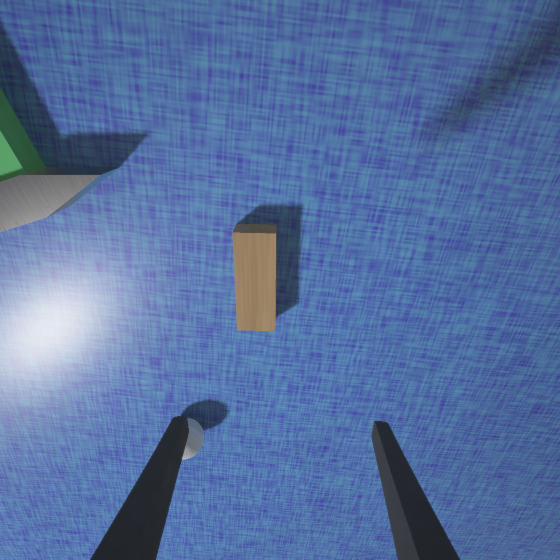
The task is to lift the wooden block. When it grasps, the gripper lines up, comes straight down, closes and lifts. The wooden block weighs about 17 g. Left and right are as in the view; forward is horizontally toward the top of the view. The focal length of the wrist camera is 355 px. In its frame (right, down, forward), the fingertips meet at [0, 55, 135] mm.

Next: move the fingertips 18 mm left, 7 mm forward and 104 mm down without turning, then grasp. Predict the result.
It's held firmly, and lifts cleanly.

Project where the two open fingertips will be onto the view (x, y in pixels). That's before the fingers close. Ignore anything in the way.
[199, 281] and [310, 283]

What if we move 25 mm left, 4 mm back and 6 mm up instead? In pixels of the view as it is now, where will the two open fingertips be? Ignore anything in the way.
[119, 443] and [307, 447]

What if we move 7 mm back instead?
[190, 436] and [370, 441]

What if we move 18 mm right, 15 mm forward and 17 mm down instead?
[238, 362] and [413, 366]
